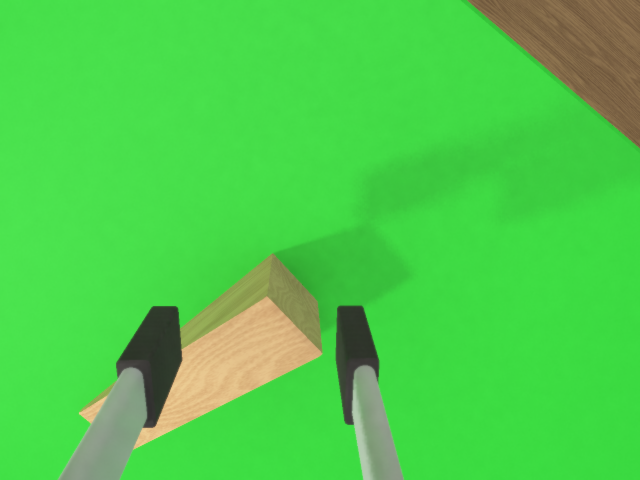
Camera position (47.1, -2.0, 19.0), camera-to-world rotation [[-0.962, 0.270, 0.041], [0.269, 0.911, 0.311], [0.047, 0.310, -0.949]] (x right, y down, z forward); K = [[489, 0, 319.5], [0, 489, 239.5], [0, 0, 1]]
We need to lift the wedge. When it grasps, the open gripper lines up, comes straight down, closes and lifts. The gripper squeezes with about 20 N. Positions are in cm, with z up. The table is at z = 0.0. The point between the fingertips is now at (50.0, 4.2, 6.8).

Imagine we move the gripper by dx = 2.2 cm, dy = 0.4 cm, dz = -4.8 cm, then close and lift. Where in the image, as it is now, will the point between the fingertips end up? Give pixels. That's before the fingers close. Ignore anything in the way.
(214, 294)

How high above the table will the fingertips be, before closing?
2.0 cm

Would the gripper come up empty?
Yes.

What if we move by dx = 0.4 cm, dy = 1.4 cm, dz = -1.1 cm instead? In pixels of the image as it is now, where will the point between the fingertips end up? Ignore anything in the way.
(263, 357)

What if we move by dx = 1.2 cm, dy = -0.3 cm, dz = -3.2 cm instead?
(229, 289)

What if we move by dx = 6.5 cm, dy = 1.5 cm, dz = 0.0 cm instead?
(62, 436)
